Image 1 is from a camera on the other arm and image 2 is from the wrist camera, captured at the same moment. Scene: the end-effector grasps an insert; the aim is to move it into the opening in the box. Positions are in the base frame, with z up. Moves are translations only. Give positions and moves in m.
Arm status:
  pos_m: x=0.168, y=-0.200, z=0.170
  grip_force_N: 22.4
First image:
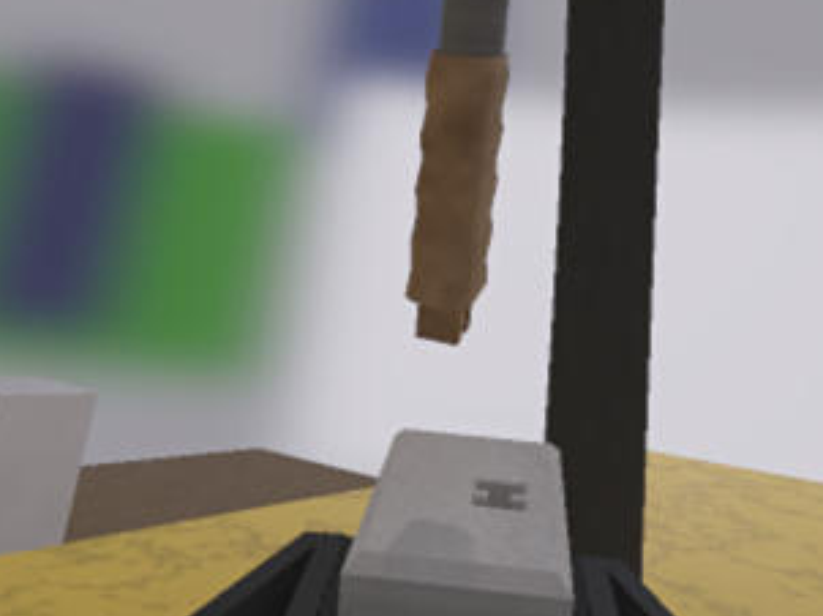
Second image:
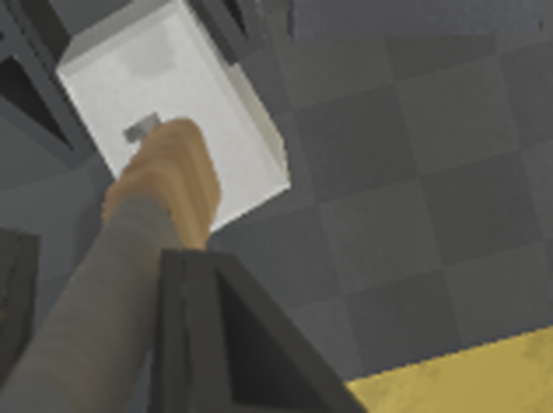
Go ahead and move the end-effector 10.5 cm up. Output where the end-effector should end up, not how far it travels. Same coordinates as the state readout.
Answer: x=0.168, y=-0.200, z=0.275
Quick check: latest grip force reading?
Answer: 22.4 N
